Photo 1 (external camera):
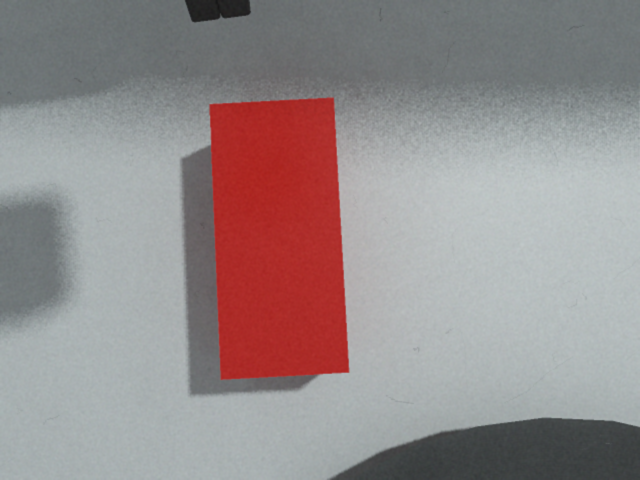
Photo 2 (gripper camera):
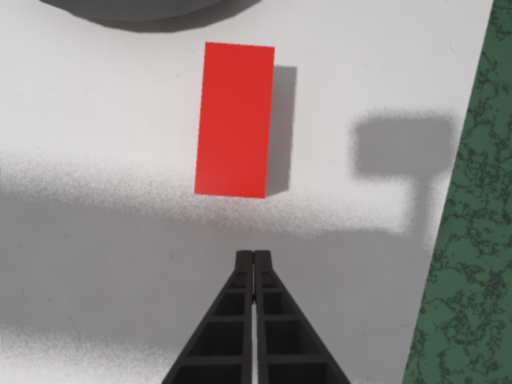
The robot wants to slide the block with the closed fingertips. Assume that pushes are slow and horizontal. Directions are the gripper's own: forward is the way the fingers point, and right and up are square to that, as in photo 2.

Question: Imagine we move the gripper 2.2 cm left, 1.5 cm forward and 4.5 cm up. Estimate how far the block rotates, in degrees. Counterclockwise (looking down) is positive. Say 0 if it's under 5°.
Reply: -7

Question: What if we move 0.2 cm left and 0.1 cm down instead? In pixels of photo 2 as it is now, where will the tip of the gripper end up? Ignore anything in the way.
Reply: [249, 260]

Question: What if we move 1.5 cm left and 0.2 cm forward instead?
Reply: [226, 257]

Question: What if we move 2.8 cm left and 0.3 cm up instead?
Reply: [204, 254]

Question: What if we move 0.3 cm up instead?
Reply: [253, 255]

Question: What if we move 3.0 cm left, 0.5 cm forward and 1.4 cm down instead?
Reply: [203, 275]

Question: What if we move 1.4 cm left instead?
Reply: [228, 259]
